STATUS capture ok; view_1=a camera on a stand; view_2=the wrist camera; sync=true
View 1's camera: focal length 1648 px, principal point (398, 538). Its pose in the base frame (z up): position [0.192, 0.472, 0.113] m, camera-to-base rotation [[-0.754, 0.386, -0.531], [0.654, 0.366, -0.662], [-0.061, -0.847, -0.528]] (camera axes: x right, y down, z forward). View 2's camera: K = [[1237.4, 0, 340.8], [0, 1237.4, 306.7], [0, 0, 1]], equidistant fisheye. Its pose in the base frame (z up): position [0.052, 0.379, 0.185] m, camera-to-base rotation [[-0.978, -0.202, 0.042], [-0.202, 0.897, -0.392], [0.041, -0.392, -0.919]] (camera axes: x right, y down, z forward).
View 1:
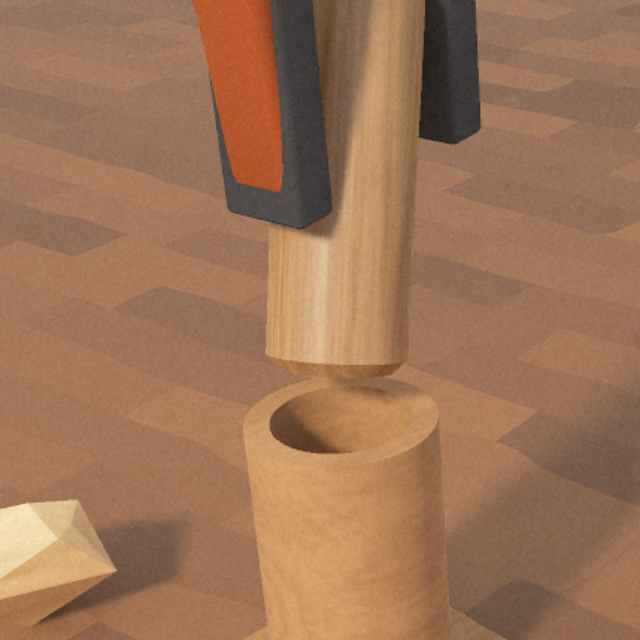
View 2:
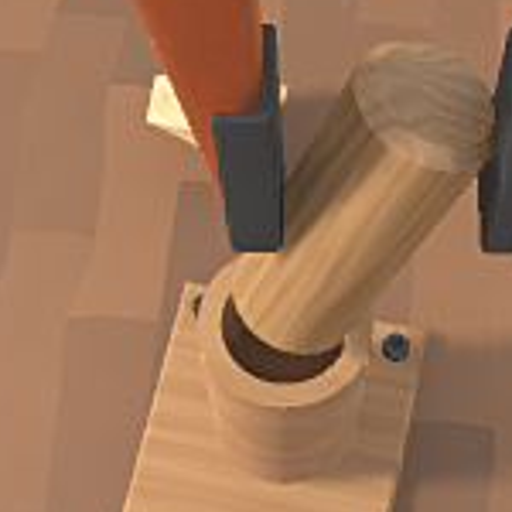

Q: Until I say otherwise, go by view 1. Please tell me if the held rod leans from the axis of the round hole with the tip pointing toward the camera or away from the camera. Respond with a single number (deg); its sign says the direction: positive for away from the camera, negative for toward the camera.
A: -19

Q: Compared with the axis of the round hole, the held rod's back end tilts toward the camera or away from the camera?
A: away

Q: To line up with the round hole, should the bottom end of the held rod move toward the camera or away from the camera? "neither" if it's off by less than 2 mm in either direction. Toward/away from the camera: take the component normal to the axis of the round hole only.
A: neither

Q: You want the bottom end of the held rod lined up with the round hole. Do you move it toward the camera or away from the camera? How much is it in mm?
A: toward, 1.0 mm

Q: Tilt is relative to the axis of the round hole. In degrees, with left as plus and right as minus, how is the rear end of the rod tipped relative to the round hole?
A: -7°

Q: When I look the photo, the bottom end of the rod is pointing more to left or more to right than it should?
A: left
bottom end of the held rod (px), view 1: (336, 370)
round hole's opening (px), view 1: (340, 418)
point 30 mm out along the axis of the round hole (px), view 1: (322, 216)
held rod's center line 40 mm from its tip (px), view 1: (348, 72)
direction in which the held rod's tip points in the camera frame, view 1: [-0.05, 0.97, 0.22]
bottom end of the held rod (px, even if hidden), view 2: (290, 301)
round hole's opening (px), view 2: (285, 323)
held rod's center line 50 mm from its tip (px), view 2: (428, 105)
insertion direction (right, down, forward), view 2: [-0.04, 0.39, 0.92]
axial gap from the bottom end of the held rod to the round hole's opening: 7.1 mm
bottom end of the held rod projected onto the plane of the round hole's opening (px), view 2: (289, 319)
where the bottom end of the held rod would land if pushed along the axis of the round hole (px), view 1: (340, 415)
